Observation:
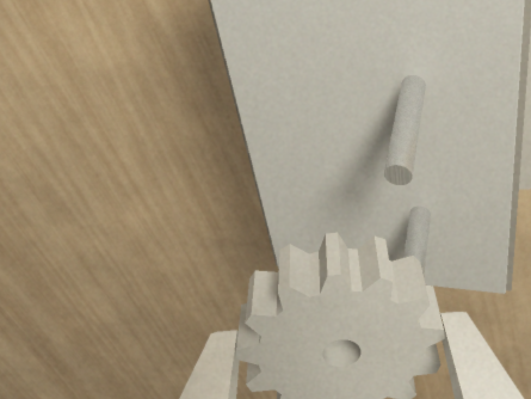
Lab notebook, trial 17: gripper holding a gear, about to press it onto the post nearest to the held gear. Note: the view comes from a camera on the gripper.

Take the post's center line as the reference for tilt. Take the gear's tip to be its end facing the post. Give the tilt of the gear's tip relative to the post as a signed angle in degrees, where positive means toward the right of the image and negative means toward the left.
-13.4°
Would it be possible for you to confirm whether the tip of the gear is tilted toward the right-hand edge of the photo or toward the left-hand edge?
It is tilted toward the left-hand edge.
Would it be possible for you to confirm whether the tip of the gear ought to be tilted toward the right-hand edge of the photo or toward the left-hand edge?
It ought to be tilted toward the right-hand edge.
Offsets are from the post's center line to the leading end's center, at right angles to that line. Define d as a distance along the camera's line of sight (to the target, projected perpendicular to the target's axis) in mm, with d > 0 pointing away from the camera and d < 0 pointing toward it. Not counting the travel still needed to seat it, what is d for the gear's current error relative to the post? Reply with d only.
2.5
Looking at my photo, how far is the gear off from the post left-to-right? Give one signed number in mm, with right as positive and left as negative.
-7.9 mm
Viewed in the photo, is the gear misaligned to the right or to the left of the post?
Left
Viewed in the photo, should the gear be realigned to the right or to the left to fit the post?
Right
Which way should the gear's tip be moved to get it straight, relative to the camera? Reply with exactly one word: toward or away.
toward
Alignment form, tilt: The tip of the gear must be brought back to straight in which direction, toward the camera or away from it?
The tip must be brought back 12.1° toward the camera.
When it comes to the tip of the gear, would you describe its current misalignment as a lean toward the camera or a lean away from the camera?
Away
